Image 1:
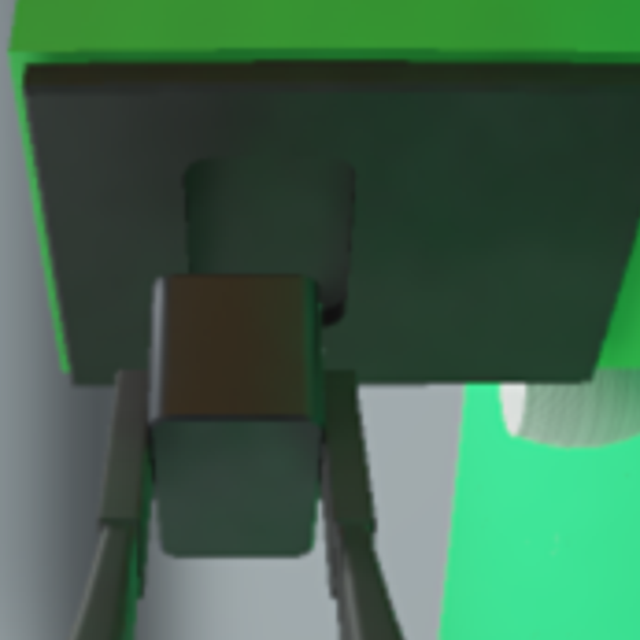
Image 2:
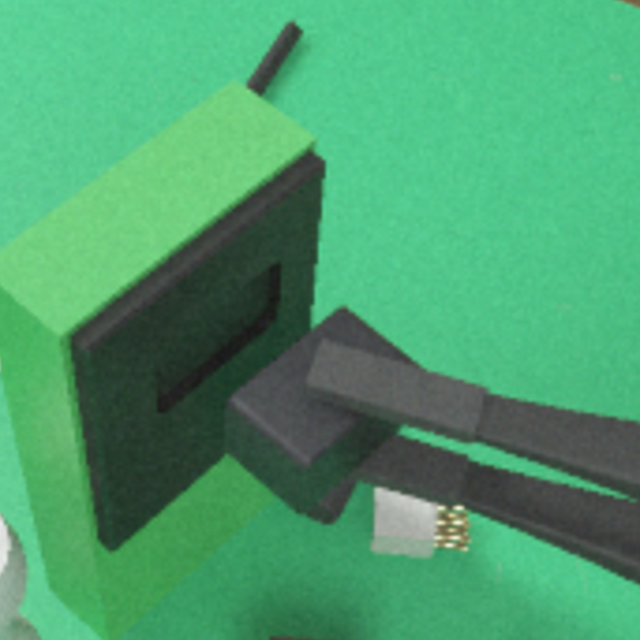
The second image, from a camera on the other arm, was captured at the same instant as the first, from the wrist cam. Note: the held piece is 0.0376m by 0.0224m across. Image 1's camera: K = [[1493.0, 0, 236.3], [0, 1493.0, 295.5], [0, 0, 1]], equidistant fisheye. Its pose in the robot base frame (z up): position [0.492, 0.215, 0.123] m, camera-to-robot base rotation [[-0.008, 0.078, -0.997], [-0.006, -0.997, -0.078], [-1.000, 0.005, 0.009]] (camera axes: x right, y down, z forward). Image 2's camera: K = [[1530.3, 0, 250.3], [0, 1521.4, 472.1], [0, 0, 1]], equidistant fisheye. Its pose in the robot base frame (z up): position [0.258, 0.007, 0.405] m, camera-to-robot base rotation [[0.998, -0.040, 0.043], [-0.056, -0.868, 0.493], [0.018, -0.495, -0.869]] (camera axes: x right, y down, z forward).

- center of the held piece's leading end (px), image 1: (236, 353)
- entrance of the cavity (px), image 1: (269, 248)
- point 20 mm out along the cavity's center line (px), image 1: (270, 355)
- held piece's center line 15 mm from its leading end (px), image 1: (236, 443)
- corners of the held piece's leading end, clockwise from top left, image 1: (157, 274), (316, 274), (306, 422), (167, 422)
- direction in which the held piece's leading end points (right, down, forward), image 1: [0.00, -0.79, 0.61]
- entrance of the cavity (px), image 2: (219, 338)
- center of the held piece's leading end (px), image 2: (283, 377)
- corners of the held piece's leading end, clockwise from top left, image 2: (225, 400), (343, 302), (336, 357), (224, 451)
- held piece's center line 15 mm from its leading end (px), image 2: (333, 418)
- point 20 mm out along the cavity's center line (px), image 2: (283, 390)
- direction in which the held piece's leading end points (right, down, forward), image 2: [-0.71, -0.62, 0.34]
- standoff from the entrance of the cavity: 19.6 mm
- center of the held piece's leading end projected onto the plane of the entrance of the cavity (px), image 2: (219, 326)
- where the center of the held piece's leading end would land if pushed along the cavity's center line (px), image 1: (236, 248)
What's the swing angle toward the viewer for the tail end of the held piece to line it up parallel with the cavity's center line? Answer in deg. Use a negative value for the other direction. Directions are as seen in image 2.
0
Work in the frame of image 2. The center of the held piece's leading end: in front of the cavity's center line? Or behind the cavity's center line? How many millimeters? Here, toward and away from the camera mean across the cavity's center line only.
4.3 mm in front
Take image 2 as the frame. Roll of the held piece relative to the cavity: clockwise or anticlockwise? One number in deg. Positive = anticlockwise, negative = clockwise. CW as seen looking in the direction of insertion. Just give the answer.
-1
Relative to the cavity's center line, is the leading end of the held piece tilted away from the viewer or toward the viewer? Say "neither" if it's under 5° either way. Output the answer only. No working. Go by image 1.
neither
